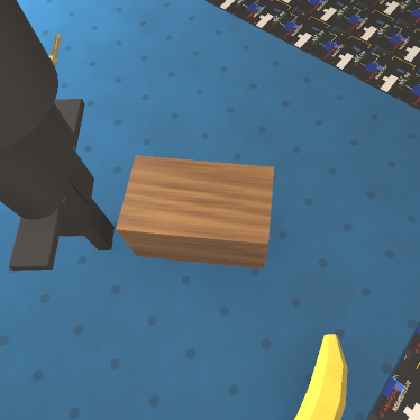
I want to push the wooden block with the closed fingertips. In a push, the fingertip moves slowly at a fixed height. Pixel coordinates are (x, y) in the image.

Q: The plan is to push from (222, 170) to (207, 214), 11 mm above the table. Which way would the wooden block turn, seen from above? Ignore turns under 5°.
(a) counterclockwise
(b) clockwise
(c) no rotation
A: c
